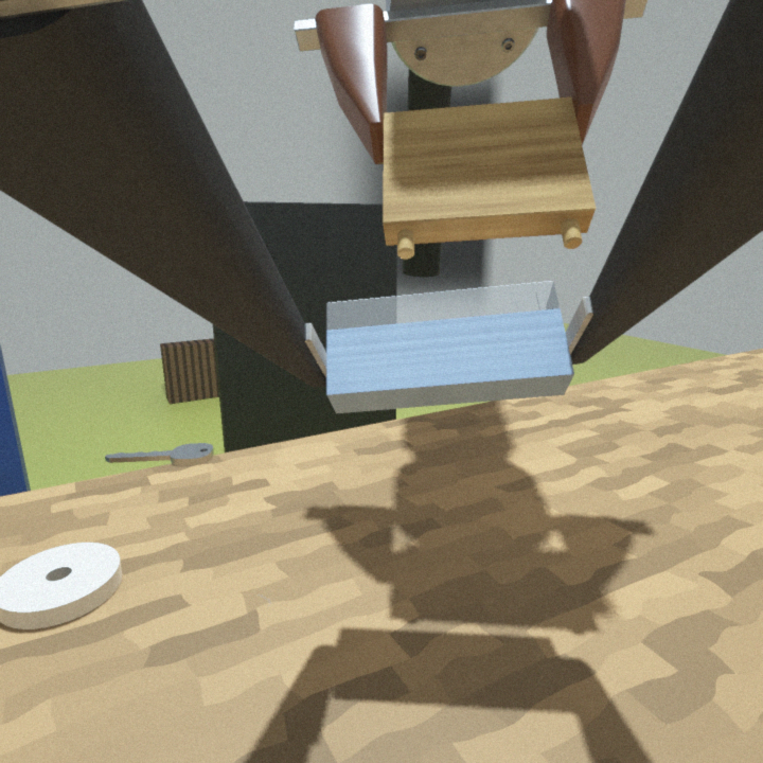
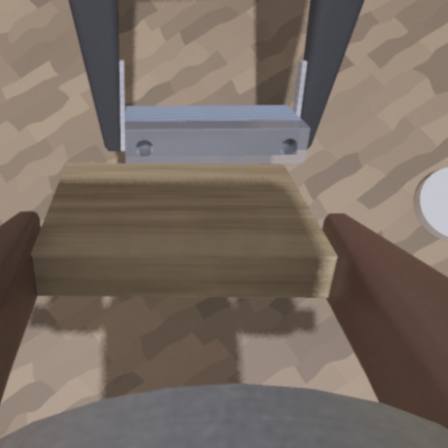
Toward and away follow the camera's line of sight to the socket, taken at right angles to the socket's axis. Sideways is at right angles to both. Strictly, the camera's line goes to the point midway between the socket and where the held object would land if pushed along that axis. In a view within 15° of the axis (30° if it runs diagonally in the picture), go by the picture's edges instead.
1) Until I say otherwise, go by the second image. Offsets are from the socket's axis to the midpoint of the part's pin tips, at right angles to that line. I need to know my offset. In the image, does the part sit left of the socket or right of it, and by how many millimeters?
Left of it, 14.7 mm
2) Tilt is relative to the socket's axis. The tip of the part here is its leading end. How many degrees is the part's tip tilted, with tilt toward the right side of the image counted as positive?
3°
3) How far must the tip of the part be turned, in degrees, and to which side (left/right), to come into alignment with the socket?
3 degrees, left
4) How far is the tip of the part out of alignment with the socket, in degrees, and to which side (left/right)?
3 degrees, right
